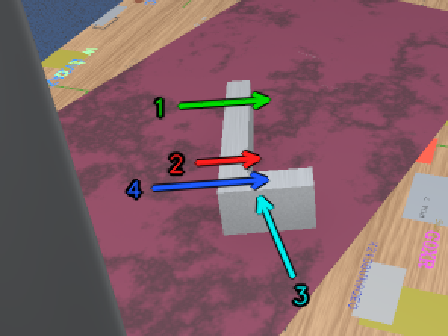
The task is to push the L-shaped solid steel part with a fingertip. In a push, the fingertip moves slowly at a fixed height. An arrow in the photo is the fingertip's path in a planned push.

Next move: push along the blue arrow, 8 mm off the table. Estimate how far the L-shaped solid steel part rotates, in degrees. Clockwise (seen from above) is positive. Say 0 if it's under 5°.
-22
